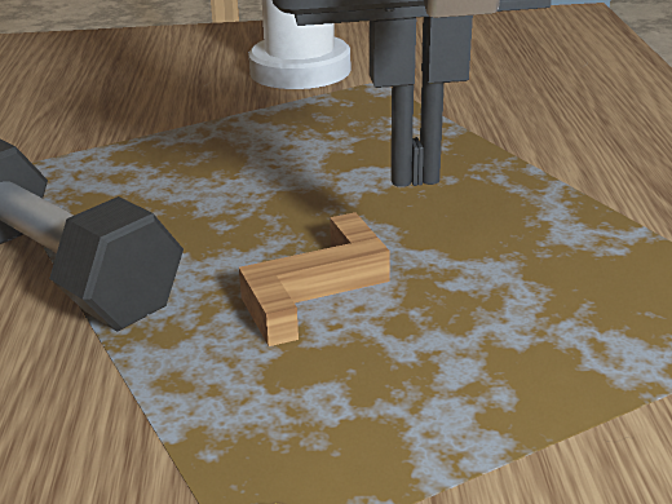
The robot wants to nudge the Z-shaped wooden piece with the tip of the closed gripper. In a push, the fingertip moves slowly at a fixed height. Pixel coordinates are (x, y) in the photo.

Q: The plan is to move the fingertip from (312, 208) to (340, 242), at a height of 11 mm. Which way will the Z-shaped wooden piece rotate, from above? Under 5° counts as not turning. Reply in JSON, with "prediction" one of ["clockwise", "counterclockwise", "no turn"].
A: {"prediction": "clockwise"}
